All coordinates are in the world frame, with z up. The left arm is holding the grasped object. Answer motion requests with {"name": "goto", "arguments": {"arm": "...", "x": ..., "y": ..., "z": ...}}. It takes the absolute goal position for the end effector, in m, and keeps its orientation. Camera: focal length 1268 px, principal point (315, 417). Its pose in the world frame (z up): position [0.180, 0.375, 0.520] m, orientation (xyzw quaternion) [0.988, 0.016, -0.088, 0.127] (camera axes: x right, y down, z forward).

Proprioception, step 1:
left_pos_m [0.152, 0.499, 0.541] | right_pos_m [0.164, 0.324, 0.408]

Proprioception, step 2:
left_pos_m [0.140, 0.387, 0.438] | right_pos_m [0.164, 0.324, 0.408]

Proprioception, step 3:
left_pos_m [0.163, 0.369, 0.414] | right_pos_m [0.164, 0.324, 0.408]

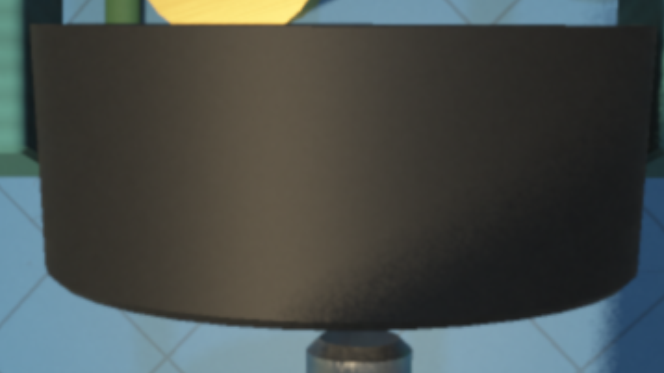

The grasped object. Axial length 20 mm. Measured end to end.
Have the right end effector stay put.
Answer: {"name": "goto", "arguments": {"arm": "right", "x": 0.164, "y": 0.324, "z": 0.408}}
